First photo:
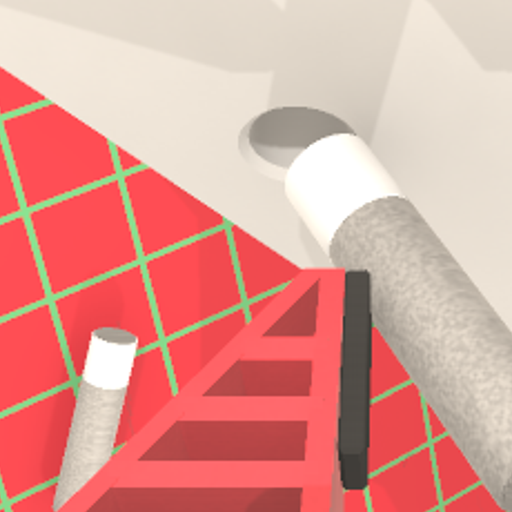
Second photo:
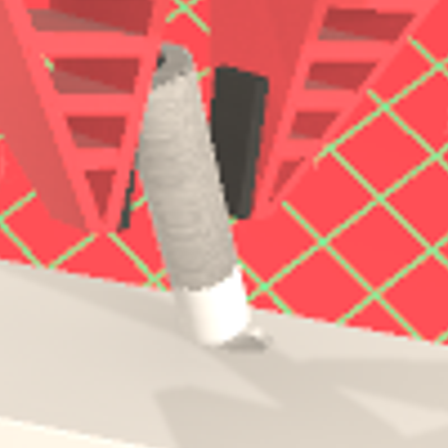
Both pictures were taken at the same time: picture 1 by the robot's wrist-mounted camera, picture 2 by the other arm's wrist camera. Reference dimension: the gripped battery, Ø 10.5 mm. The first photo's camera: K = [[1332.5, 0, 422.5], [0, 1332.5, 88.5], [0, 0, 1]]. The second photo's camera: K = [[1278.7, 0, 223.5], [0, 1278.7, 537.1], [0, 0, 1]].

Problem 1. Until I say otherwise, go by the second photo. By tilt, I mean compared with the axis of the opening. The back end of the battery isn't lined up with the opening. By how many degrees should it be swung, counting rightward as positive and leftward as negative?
+16.6°
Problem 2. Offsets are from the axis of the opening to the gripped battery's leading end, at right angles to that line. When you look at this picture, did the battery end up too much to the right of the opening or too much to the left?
left
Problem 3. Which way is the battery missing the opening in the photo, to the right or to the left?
It's missing it to the left.
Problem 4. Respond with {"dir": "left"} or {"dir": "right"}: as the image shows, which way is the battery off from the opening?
{"dir": "left"}
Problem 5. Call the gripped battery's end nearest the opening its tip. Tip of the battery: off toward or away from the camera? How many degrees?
Away, 26.1°
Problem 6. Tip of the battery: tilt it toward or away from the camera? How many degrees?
Toward, 26.1°
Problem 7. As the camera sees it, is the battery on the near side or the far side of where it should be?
the near side
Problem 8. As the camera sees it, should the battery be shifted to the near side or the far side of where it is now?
the far side
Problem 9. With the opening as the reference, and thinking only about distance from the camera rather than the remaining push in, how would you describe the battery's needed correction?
Further from the camera
